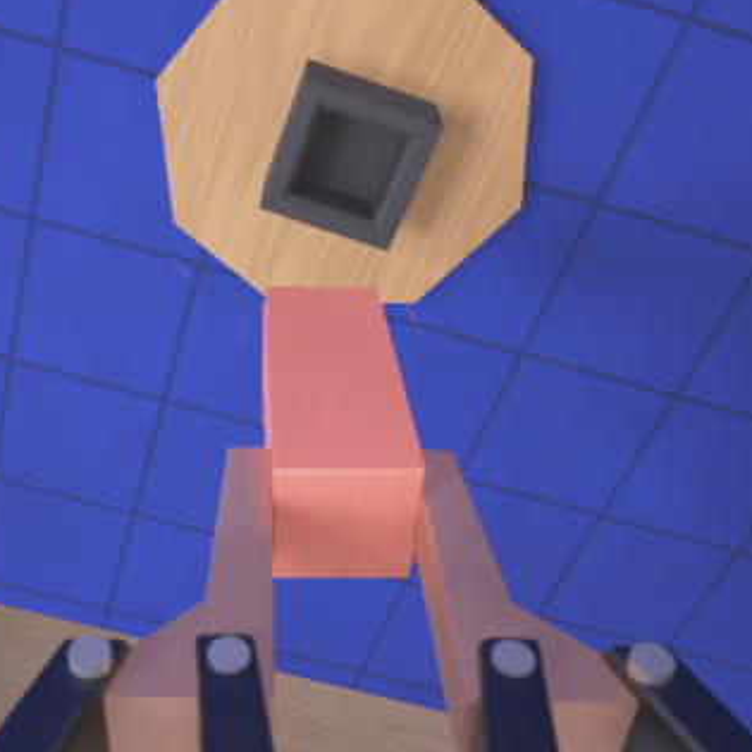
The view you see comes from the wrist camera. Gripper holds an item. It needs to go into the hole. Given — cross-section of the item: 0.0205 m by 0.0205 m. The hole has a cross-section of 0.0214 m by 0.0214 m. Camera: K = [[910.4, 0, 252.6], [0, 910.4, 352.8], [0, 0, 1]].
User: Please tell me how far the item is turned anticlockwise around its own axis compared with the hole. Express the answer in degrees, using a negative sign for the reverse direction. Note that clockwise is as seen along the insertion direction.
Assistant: 17
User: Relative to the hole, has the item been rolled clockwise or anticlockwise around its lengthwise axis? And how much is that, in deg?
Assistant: anticlockwise, 17 degrees
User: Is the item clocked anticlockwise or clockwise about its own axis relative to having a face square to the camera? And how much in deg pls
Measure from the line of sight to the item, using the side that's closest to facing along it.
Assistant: clockwise, 10 degrees
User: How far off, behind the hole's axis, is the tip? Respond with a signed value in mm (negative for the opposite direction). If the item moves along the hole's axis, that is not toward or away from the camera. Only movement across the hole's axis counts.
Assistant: 13.8
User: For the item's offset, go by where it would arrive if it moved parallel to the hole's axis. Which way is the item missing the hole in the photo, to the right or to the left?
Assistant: It's missing it to the left.
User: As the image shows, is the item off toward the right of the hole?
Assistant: No
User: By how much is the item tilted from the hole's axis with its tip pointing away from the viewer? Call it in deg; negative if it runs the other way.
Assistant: -2
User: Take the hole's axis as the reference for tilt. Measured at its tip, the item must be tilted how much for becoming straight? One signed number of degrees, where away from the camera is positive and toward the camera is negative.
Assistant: +2°
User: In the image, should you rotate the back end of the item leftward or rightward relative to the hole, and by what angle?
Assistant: Leftward, 5°
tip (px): (317, 334)
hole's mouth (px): (348, 168)
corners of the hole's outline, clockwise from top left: (321, 109), (410, 141), (374, 224), (289, 195)
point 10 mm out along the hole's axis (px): (349, 184)
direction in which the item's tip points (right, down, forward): [-0.01, -0.54, 0.84]
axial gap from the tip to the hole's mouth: 51.9 mm
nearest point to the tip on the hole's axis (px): (354, 266)
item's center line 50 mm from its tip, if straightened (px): (314, 508)
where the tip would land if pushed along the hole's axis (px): (320, 225)
